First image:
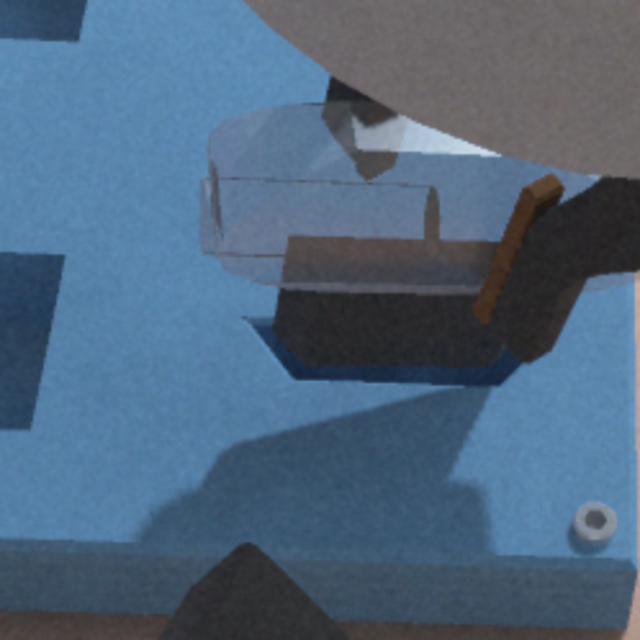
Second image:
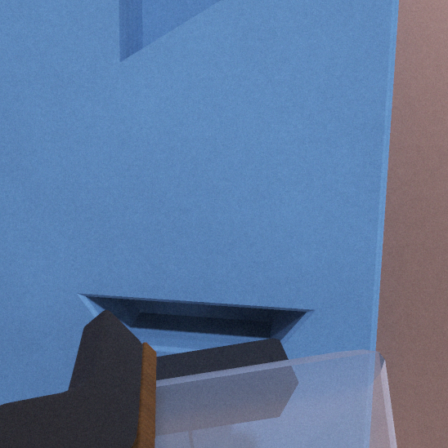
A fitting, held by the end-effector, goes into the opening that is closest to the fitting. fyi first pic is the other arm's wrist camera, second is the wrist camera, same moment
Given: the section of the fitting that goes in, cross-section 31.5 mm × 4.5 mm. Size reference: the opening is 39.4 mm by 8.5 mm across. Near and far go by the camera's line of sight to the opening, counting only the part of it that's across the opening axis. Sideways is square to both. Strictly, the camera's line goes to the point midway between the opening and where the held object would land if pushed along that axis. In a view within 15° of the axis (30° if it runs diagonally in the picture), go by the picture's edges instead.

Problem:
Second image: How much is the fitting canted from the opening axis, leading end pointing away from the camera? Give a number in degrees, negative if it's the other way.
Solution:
8
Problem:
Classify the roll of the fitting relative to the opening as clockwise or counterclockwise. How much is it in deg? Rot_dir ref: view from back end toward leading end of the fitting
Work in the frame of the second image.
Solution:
10° counterclockwise
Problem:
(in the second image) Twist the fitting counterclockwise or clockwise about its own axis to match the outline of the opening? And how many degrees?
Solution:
10° clockwise
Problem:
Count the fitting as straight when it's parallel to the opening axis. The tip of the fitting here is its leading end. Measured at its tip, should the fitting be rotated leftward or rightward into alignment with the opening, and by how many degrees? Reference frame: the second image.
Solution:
Rightward, 9°
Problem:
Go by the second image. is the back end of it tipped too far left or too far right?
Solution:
right
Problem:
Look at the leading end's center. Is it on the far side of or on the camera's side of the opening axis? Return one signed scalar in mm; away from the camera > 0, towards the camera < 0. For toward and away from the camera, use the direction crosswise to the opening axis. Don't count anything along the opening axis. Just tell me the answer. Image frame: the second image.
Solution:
4
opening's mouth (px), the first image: (398, 353)
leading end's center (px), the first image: (397, 353)
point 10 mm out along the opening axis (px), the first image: (396, 308)
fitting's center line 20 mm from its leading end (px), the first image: (424, 249)
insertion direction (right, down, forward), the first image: [-0.06, 0.53, 0.85]
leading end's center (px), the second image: (187, 364)
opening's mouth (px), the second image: (191, 327)
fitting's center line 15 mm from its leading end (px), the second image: (189, 402)
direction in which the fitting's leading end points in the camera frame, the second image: [0.02, -0.13, 0.99]
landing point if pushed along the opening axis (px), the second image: (193, 349)
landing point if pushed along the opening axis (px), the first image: (398, 379)
